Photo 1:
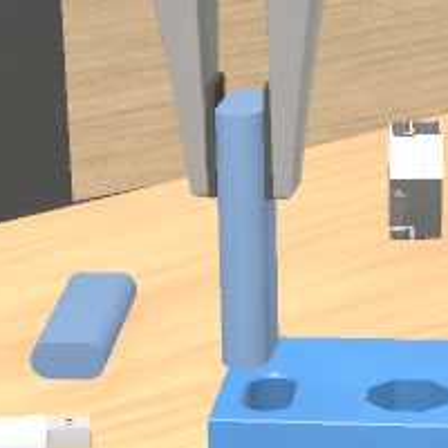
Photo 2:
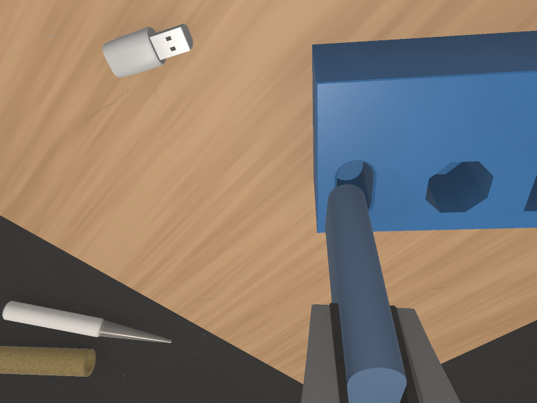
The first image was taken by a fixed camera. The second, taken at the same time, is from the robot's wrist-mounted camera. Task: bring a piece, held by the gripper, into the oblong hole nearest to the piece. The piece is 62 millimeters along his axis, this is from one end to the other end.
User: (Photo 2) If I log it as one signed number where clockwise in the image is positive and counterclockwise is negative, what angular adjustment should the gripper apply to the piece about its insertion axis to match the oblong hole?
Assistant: -5°

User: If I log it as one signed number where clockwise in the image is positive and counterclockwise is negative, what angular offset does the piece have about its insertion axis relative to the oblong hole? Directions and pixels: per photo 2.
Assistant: 5°

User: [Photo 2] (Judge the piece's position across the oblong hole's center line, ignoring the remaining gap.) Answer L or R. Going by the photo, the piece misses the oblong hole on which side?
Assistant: L

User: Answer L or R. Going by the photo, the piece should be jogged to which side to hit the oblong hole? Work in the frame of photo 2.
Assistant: R
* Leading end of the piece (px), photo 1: (250, 352)
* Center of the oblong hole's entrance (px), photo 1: (269, 391)
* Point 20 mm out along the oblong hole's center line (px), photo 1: (268, 314)
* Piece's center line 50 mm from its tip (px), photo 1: (246, 151)
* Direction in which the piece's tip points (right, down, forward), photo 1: [0.05, 0.88, 0.47]
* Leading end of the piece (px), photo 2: (344, 213)
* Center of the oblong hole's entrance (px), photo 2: (354, 191)
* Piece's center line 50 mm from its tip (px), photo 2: (365, 349)
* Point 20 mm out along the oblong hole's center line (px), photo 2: (362, 229)
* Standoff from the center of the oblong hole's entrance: 10.5 mm
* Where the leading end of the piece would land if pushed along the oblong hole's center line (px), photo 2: (341, 194)
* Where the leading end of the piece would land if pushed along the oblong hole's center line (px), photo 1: (251, 392)

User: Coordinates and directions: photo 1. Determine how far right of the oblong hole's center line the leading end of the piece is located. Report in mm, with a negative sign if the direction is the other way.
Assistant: -4.5

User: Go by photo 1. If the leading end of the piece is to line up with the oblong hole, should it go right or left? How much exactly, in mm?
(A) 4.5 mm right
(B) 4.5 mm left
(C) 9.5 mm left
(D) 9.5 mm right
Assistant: A
